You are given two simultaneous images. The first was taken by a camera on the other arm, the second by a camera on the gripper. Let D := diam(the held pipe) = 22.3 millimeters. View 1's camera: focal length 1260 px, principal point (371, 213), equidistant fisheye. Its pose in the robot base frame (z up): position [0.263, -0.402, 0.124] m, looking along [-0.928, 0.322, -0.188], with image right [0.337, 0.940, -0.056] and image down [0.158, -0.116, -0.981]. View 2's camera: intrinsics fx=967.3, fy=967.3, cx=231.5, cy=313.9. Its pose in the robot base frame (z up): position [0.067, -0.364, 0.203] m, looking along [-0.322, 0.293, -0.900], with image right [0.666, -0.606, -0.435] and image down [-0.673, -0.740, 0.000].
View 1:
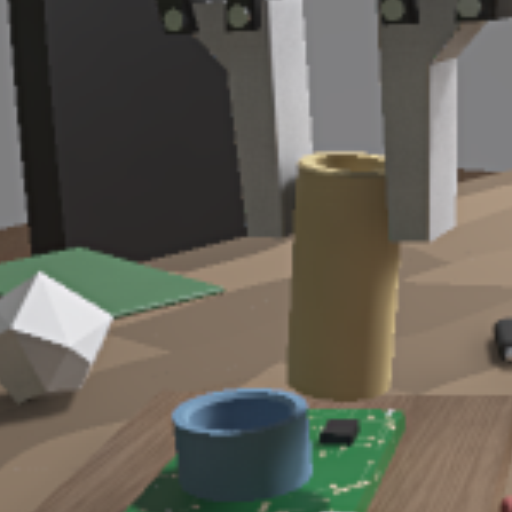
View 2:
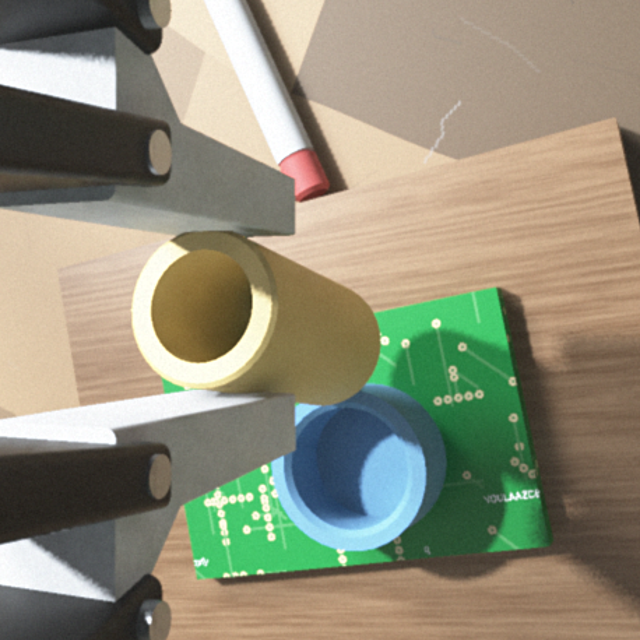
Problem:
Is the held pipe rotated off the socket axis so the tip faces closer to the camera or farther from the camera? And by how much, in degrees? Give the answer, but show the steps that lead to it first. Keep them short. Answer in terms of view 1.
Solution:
If it were straight, the held pipe would be seen about 72° from end-on
It's seen about 68° from end-on
Its tail end leans 72 - 68 = 4° closer to the camera, so its tip points farther from the camera
Answer: Farther, 4°

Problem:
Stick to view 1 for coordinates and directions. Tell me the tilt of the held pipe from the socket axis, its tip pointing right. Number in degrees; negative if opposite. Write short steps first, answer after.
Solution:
Tip at (338, 381)
30 mm back along its center line: (346, 246)
If it were straight, that would be at (329, 244)
The difference has a component of 16.8 px right
At about 4.82 px/mm, that's 16.8 / 4.82 = 3.5 mm
Its tail end leans asin(3.5 / 30) = 7° that way, so its tip points left
Answer: -7

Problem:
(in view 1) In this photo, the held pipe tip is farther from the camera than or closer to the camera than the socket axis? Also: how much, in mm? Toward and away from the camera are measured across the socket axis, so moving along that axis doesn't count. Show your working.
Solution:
View 1: tip at (338, 381), socket at (239, 410)
View 2: tip at (320, 343), socket at (346, 469)
Let g be the gap along the axis, d the offset away from view 1's camera, and s the offset to the right in view 1
s ≈ 21.9 mm
In view 1 it looks 4.3 mm out along the axis: 0.94 g + 0.33 d - 0.01 s = 4.3
In view 2 it looks -5.1 mm out along the axis: 0.36 g + 0.93 d + 0.03 s = -5.1
Solving: g = 8.1 mm, d = -9.3 mm
Answer: Closer, 9.3 mm

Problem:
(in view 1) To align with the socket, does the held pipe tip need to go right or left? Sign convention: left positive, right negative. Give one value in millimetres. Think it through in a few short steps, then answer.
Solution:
Tip at (338, 381), socket at (239, 410)
Gap along the axis ≈ 8.1 mm
Pushed straight in, it lands at (340, 416)
Its miss has a component of 100.1 px right
Scale that way ≈ 4.57 px/mm
Offset = 100.1 / 4.57 = 21.9 mm
Answer: +21.9
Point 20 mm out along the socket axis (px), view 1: (232, 324)
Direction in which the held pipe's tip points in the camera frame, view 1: [-0.07, 0.97, 0.24]
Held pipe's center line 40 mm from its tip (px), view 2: (224, 313)
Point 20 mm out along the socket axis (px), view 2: (306, 486)
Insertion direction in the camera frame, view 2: [0.44, 0.00, 0.90]
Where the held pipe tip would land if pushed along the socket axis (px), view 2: (336, 342)
